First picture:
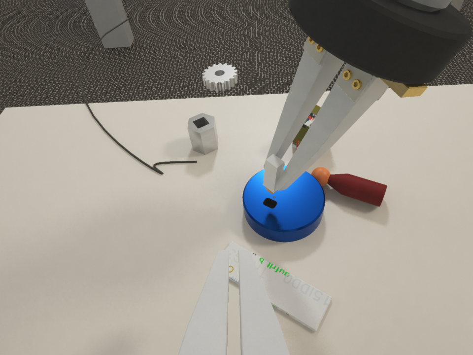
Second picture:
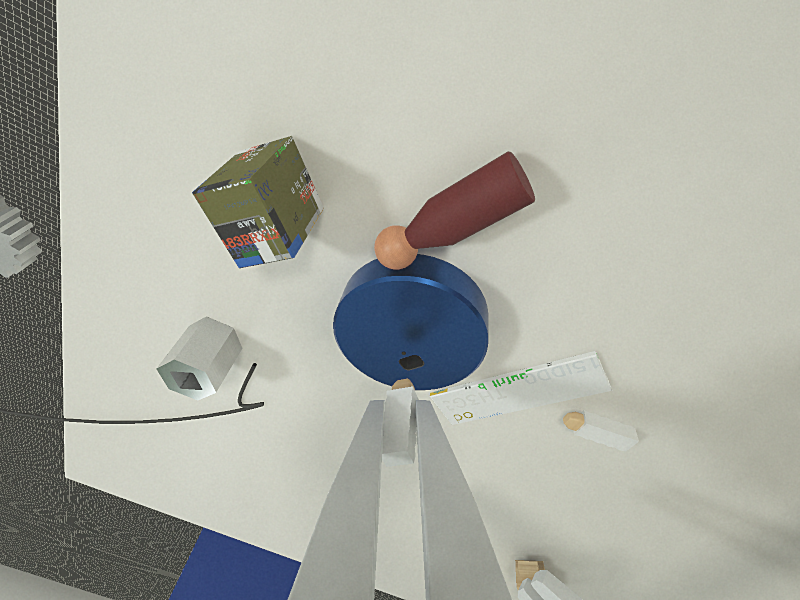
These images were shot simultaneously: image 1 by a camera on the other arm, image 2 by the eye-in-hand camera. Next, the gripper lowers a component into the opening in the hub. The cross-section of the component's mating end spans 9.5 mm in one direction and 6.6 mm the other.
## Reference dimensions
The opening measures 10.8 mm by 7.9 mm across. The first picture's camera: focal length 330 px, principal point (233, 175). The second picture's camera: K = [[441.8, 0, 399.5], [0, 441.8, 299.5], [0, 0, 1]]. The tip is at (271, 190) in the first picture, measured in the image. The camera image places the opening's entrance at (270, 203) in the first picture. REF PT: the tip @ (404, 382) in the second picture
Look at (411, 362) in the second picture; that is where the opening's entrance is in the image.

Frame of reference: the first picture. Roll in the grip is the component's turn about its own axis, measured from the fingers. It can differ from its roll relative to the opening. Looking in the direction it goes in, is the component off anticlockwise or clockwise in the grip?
anticlockwise
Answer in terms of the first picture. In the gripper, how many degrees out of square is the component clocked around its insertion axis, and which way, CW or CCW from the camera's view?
18° CCW
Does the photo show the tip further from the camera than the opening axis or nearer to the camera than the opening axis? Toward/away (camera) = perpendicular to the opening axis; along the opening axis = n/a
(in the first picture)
further
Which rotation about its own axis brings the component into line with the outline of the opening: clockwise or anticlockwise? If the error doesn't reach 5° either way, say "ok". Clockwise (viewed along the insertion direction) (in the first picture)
anticlockwise
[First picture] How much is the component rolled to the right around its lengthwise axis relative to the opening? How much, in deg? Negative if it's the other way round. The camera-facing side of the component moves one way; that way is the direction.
-13
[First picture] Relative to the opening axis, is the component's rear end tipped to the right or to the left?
right
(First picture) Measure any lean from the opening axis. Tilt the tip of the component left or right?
Right
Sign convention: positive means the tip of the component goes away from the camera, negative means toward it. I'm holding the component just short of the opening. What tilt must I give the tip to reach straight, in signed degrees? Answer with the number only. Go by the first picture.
-2
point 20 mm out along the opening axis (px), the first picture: (269, 188)
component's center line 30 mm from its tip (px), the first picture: (274, 168)
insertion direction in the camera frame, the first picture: [0.09, 0.64, 0.76]
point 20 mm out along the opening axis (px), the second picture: (405, 396)
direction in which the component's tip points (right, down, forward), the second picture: [0.08, -0.59, 0.80]
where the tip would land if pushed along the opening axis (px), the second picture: (408, 359)
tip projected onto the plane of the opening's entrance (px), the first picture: (271, 200)
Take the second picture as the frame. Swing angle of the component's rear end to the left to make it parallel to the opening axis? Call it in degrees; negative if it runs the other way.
4
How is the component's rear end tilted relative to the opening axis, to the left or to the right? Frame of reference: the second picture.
right
